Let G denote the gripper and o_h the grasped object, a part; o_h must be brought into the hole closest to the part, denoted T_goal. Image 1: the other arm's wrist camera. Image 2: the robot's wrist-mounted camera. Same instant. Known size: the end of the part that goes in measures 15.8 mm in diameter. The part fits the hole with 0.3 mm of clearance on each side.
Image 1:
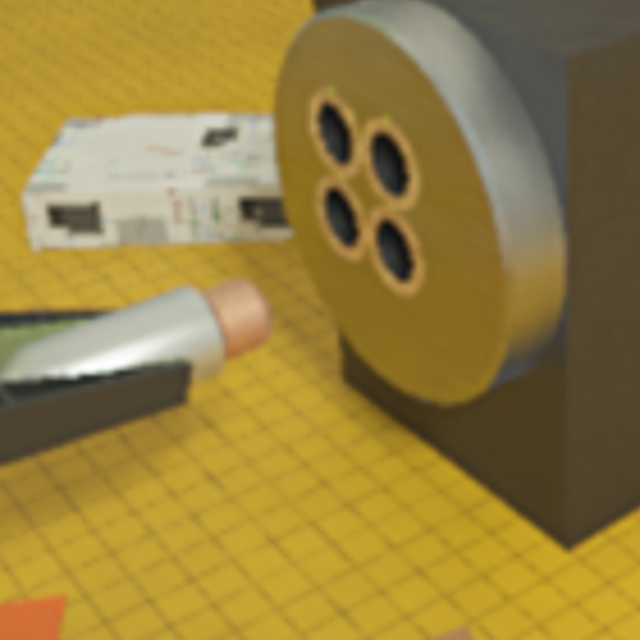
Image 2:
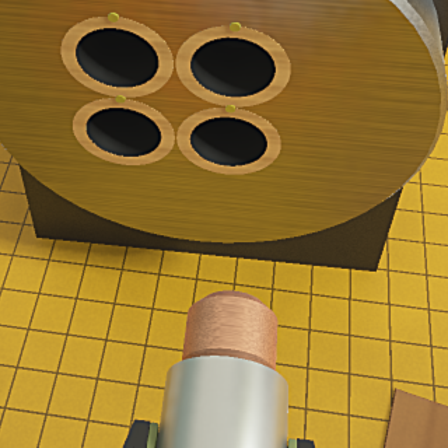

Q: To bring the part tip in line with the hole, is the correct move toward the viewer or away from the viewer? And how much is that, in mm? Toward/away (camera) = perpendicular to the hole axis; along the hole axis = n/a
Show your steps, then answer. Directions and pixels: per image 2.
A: Image 2: leading end at [233, 306], hole at [228, 142]
Image 1: leading end at [258, 308], hole at [394, 250]
Let g be the gap along the axis, d the offset away from image 2's camera, and s the offset to the right in image 2
s ≈ 3.8 mm
In image 2 it looks 28.6 mm out along the axis: 0.78 g + 0.63 d - 0.01 s = 28.6
In image 1 it looks 0.9 mm across the axis (down is positive): 0.83 d + 0.56 s = 0.9
Solving: g = 37.9 mm, d = -1.5 mm
So: away, 1.5 mm
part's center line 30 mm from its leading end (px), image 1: [128, 360]
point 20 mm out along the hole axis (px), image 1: [321, 279]
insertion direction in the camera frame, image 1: [0.75, -0.27, 0.61]
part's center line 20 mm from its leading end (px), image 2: [223, 420]
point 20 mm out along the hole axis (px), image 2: [220, 222]
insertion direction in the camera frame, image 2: [0.12, -0.71, 0.69]
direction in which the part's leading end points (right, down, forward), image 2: [0.12, -0.71, 0.69]
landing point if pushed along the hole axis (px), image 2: [247, 139]
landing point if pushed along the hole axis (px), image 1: [403, 251]
